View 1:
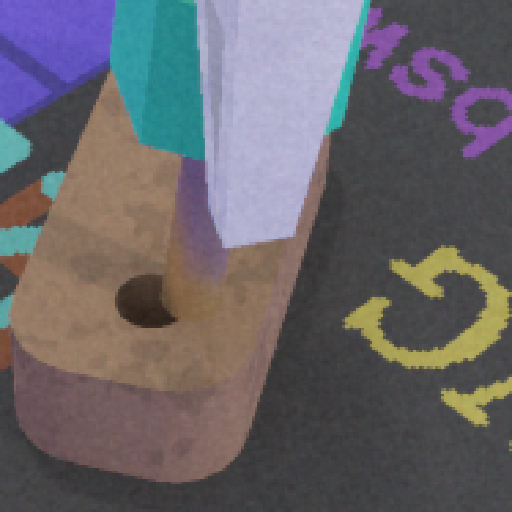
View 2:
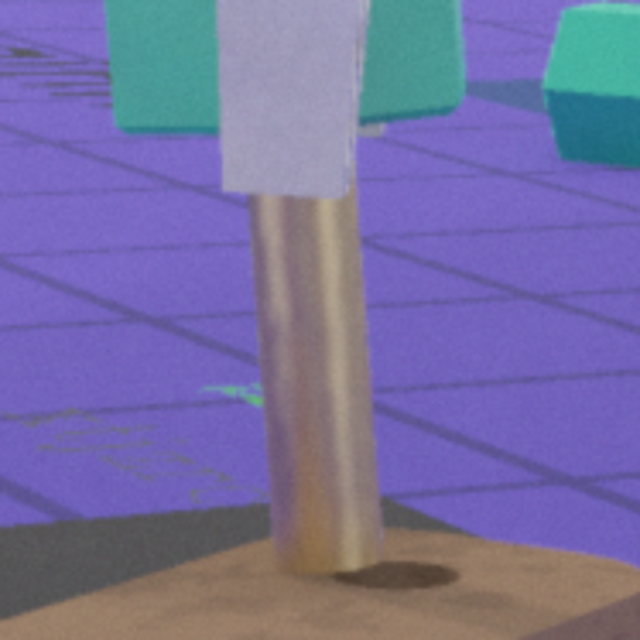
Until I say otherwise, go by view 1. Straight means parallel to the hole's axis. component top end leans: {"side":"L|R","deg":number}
{"side":"R","deg":5}

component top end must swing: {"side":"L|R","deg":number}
{"side":"L","deg":5}

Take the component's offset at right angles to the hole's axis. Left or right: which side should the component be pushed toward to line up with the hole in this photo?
left

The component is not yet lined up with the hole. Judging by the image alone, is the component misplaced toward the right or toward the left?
Toward the right

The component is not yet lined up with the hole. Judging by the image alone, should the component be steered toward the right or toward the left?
Toward the left
